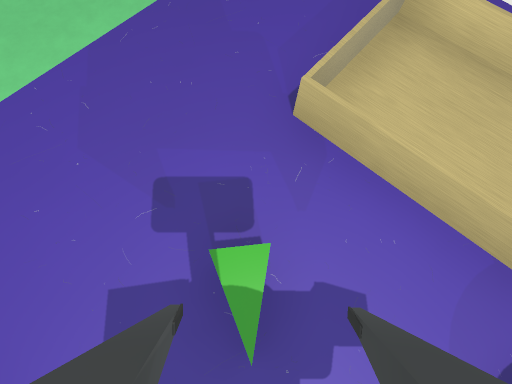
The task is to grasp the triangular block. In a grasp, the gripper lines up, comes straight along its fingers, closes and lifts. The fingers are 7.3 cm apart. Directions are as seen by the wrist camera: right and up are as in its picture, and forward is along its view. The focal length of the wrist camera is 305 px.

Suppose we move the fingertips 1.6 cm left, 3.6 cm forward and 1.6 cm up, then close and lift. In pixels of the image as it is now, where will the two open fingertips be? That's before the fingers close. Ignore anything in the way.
[170, 255] and [299, 258]

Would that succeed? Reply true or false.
true
